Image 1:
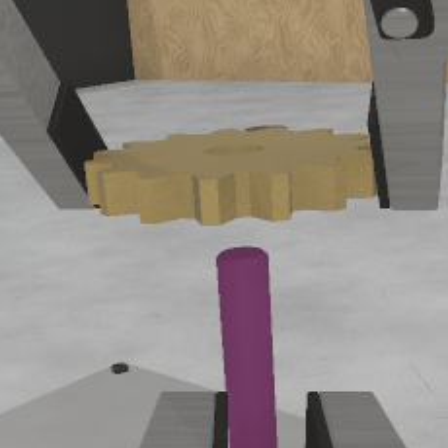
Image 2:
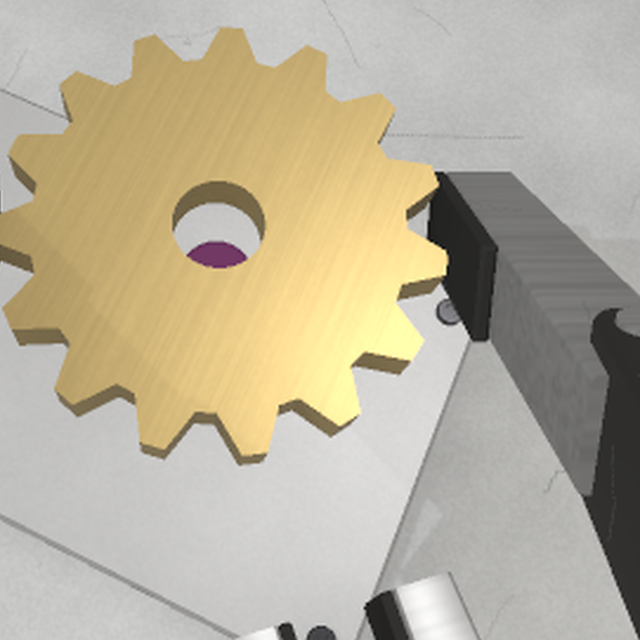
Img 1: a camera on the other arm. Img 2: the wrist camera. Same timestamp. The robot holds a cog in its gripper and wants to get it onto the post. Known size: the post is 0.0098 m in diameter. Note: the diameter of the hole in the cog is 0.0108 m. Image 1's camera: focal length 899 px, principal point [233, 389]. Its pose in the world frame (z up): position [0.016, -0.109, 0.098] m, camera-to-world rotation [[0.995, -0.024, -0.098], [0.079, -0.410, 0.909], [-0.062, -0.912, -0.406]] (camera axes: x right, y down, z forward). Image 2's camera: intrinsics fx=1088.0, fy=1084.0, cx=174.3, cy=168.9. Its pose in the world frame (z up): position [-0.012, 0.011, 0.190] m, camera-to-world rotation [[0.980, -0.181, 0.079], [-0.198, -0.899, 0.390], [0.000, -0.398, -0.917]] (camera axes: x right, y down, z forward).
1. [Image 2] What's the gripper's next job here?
It's lined up and straight, so push it straight on.

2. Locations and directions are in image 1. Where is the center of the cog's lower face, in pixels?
[235, 189]

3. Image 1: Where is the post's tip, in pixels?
[241, 252]

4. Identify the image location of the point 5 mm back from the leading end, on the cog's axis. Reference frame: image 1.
[234, 161]

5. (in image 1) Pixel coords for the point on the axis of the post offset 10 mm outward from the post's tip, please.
[238, 198]

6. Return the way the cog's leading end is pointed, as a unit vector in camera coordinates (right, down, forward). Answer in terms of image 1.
[0.06, 0.91, 0.41]

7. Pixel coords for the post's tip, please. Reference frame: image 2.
[216, 273]

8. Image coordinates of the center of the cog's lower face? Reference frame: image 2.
[216, 244]

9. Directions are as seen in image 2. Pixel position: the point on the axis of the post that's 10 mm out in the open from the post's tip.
[219, 248]

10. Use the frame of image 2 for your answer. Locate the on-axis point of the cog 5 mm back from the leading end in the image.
[217, 230]

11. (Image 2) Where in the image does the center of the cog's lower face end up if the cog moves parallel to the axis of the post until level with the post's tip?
[213, 273]

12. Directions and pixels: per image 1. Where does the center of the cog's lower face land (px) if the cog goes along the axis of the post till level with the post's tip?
[239, 252]

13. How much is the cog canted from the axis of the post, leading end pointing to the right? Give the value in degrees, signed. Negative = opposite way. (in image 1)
0

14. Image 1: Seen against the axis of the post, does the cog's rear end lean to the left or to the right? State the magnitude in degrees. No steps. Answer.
0 degrees

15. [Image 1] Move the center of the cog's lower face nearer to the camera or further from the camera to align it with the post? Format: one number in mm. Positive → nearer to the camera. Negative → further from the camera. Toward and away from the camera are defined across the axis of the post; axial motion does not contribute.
0
